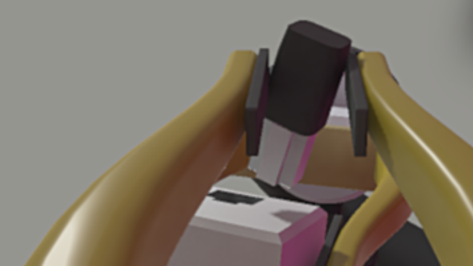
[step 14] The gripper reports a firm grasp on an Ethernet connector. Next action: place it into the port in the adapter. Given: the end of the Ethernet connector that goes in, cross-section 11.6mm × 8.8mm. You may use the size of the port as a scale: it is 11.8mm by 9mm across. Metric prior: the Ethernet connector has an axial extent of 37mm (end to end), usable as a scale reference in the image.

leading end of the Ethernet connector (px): [274, 174]
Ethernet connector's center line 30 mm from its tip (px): [311, 61]
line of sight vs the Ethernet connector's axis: 61°
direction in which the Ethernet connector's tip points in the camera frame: [-0.28, 0.90, 0.34]
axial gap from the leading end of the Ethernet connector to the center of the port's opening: 0.74 cm
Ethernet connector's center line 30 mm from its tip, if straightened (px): [286, 48]
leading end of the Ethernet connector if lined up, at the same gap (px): [237, 167]
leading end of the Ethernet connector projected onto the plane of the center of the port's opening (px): [271, 204]
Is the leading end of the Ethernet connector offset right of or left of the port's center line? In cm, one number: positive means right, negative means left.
0.92
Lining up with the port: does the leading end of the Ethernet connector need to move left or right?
left
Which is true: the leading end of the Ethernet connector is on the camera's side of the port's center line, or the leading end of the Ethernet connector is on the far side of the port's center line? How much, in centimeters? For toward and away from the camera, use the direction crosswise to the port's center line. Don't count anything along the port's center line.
camera's side, 0.32 cm
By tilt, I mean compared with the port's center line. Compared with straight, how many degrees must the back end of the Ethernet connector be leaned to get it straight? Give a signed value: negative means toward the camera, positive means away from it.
+17°
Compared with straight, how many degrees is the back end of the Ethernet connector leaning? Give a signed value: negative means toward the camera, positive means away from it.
-17°
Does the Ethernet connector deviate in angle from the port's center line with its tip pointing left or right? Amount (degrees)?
left, 11°
